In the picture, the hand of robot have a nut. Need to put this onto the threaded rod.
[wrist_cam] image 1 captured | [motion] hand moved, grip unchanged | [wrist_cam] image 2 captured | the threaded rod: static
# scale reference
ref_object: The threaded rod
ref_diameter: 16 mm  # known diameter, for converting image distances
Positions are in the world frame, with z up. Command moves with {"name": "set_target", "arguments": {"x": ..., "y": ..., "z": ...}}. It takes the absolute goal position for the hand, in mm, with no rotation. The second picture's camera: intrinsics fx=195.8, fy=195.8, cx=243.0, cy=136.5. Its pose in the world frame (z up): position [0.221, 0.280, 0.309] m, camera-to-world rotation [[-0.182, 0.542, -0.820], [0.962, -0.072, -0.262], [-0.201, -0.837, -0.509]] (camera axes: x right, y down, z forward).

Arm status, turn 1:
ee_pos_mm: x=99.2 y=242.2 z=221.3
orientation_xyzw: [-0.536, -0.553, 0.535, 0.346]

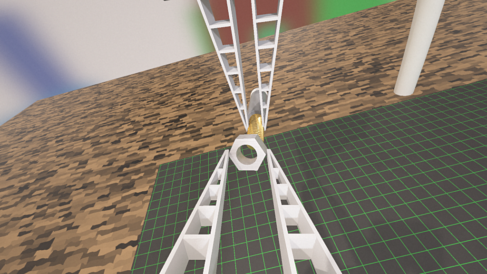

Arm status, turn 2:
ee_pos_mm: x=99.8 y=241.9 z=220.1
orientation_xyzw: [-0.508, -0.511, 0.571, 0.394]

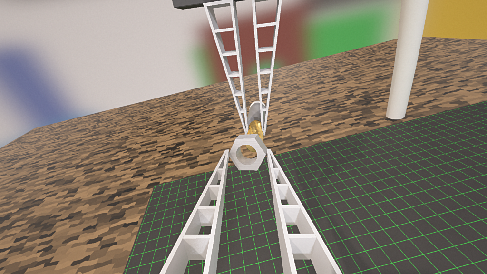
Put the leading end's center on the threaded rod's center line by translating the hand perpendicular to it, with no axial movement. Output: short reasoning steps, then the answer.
Now at x=99.8 y=241.9 z=220.1
Move by x=-0.3 y=3.2 z=-0.4
x: 99.8 - 0.3 = 99.5
y: 241.9 + 3.2 = 245.1
z: 220.1 - 0.4 = 219.7
Answer: {"name": "set_target", "arguments": {"x": 99.5, "y": 245.1, "z": 219.7}}

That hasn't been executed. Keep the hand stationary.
{"name": "set_target", "arguments": {"x": 99.8, "y": 241.9, "z": 220.1}}

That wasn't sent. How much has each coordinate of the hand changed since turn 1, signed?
x=0.6 y=-0.3 z=-1.2

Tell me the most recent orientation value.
[-0.508, -0.511, 0.571, 0.394]
